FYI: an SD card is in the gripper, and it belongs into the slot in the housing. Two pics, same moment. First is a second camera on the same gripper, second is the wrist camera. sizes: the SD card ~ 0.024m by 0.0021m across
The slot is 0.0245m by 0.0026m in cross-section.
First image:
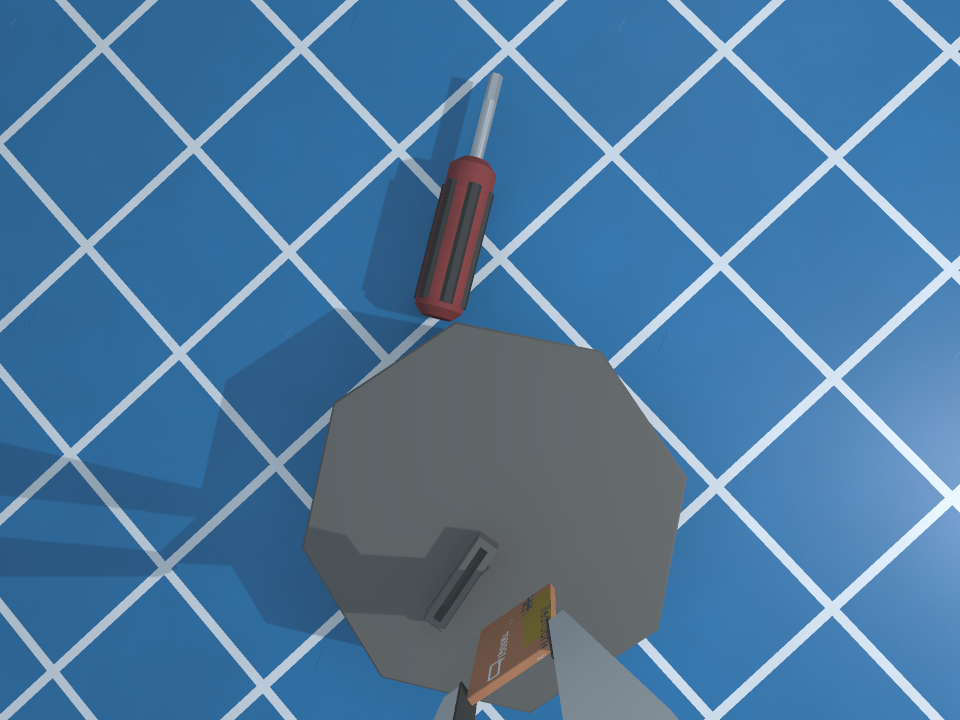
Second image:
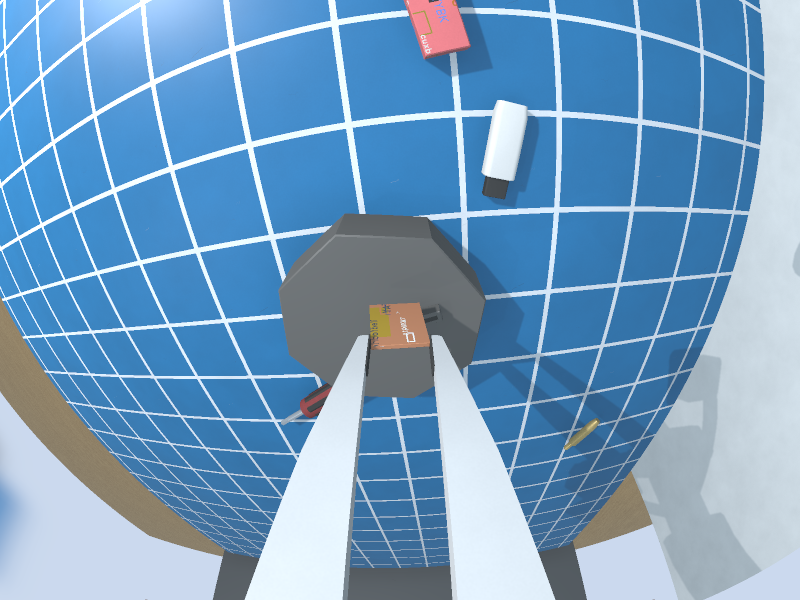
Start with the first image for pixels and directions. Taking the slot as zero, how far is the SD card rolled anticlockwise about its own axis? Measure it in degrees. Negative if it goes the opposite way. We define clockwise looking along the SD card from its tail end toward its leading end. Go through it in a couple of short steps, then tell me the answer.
Across its leading end, its midline runs from [483, 632] to [552, 585]
Matched to the slot, that would run from [494, 643] to [541, 575]
So it's rolled about 19° clockwise
=> -19
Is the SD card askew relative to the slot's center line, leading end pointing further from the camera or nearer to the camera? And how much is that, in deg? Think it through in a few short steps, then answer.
If it were straight, the SD card would be seen about 20° from end-on
It's seen about 25° from end-on
Its tail end leans 25 - 20 = 5° further from the camera, so its leading end points nearer to the camera
=> 5° nearer
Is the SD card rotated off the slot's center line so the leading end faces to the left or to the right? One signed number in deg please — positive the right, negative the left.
2
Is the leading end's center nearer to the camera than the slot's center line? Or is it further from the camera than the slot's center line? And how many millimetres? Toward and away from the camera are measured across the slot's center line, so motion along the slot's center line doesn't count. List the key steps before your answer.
The first image: leading end at [517, 609], slot at [460, 584]
The second image: leading end at [394, 305], slot at [414, 323]
Let g be the gap along the axis, d the offset away from the first image's camera, and s the offset to the right in the first image
s ≈ 17.0 mm
In the first image it looks 1.8 mm out along the axis: 0.32 g + 0.94 d - 0.14 s = 1.8
In the second image it looks -9.4 mm out along the axis: 0.59 g - 0.54 d - 0.59 s = -9.4
Solving: g = 3.9 mm, d = 3.1 mm
=> 3.1 mm further
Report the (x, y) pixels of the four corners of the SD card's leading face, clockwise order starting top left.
[481, 629], [550, 582], [554, 588], [485, 635]
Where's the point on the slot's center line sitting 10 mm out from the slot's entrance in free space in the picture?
[457, 597]
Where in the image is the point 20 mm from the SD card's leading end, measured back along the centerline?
[514, 646]
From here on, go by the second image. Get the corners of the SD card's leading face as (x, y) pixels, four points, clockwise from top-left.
[369, 304], [419, 302], [419, 306], [369, 308]
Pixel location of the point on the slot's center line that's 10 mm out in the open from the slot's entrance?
[415, 336]
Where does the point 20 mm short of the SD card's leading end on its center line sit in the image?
[398, 329]
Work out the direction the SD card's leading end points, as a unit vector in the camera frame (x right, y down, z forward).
[-0.09, -0.50, 0.86]
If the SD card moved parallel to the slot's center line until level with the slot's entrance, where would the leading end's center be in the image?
[394, 301]
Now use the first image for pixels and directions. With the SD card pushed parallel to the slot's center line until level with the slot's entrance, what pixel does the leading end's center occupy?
[517, 604]
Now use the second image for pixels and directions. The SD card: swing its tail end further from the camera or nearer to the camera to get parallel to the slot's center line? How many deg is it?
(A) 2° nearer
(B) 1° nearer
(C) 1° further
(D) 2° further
D
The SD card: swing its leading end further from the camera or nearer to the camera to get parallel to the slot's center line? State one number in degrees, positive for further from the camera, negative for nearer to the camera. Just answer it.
-2
